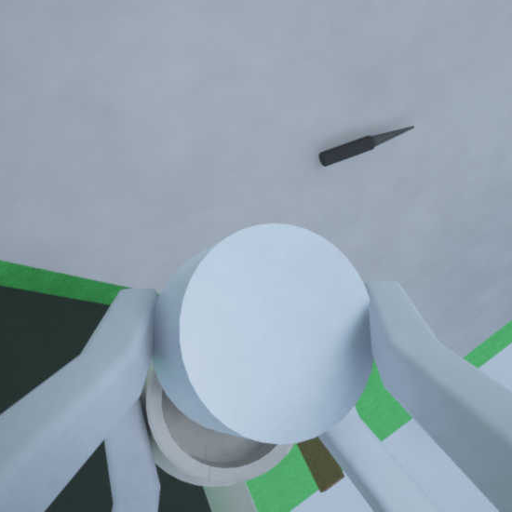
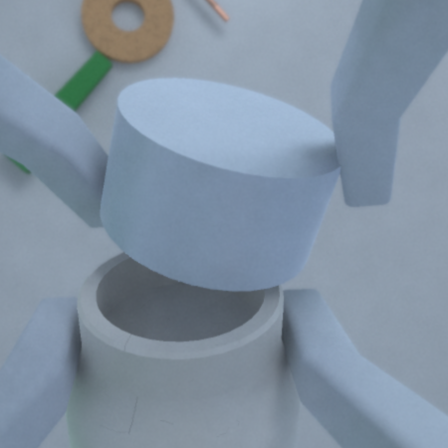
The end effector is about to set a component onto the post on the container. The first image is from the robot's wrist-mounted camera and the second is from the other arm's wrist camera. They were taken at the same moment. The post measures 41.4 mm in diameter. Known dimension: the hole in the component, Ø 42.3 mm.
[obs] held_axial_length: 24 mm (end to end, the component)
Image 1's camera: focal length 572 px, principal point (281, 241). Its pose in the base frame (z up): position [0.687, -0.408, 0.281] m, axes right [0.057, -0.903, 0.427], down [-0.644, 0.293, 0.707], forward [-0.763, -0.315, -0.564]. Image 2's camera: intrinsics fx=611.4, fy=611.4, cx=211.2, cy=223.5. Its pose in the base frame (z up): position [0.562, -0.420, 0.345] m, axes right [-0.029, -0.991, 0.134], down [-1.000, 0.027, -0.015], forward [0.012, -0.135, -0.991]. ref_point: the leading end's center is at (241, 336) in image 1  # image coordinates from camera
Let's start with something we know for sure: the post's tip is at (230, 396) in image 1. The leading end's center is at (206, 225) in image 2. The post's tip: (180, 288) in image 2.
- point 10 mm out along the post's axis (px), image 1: (235, 398)
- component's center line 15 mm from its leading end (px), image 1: (266, 332)
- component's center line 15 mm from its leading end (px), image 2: (222, 164)
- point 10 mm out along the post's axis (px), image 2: (179, 245)
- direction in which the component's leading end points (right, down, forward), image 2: [-0.23, 0.84, 0.50]
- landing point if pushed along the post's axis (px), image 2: (206, 253)
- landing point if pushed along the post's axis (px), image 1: (237, 338)
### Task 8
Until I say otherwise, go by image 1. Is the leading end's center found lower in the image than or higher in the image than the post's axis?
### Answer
higher
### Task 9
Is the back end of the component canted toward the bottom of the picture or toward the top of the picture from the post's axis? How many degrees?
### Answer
0°
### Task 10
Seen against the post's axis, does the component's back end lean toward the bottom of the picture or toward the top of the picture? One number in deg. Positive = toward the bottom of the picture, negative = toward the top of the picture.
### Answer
0
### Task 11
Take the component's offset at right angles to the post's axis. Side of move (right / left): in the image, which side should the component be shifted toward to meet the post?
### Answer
Left
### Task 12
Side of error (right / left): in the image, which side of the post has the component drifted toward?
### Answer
Right
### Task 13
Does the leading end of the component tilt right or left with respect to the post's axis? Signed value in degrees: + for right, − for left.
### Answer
-13
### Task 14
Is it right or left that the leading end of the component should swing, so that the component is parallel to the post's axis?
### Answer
right
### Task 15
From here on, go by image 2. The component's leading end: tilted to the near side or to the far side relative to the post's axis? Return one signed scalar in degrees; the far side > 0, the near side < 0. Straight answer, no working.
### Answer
3
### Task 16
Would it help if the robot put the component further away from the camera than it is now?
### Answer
No
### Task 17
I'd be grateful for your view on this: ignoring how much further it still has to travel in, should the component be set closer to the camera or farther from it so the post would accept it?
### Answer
closer
